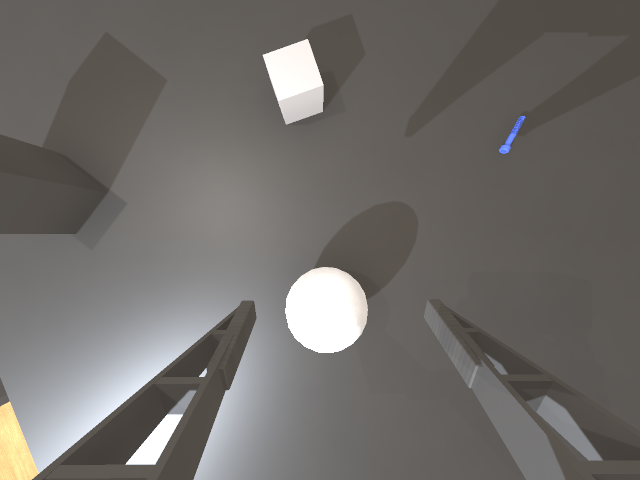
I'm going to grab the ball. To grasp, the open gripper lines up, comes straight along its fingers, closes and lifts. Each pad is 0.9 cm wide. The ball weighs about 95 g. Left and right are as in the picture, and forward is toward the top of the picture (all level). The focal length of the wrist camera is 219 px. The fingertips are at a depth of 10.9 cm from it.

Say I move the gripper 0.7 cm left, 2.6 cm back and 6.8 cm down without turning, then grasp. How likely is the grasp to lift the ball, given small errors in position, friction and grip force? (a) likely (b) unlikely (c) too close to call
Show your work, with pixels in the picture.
Open fingertips: (271, 312) and (375, 311)
Their height above the table: 3.8 cm
Way in: clear.
The fingers overlap it by 2.8 cm from their tips.
Width at the pads: 6.5 cm
Once gripped, the pads press on it about 10° from head-on.
Weight: about 95 g
Center of mass: (326, 307)
The pads can hold that.
Answer: a

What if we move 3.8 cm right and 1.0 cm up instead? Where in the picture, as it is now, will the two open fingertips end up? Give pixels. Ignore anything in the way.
(333, 317) and (520, 316)

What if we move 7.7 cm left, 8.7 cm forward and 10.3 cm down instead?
(206, 181) and (294, 181)

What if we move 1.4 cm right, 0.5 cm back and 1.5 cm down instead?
(287, 309) and (436, 307)

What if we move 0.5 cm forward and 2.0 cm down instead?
(265, 288) and (409, 287)
